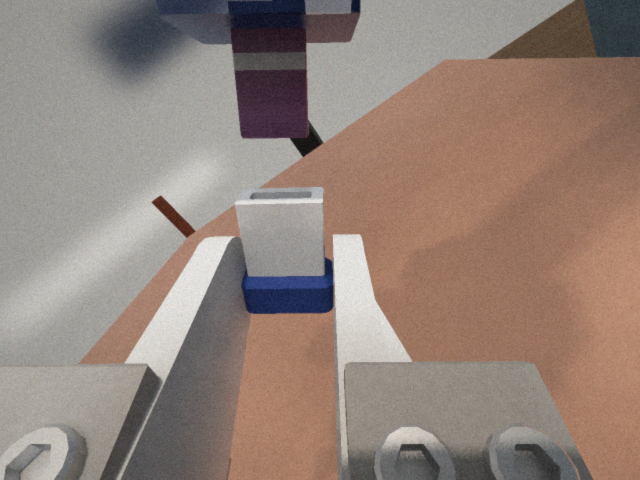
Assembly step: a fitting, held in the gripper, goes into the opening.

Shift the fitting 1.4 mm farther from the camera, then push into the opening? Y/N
No. Tilt the fitting's rear end 2.4° left and 9.3° closer to the camera, pivoting on its leading end. Then make that move, and guide it straight in.
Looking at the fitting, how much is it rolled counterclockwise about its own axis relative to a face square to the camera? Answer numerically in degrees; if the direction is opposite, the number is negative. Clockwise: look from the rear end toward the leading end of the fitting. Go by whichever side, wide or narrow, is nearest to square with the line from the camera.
-8.4
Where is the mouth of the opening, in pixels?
x=281, y=195
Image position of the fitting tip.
x=275, y=137
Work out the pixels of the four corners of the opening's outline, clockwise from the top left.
x=252, y=192, x=311, y=191, x=311, y=198, x=248, y=199
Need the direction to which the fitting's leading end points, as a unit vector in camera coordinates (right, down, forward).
[0.01, 0.93, 0.37]
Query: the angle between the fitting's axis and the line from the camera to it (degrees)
86.8°
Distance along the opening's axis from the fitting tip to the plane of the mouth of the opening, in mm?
9.7 mm
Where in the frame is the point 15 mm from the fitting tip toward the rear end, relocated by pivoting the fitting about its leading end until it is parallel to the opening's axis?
x=262, y=13
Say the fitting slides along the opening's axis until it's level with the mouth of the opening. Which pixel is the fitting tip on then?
x=281, y=198
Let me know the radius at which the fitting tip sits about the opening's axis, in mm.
1.4 mm
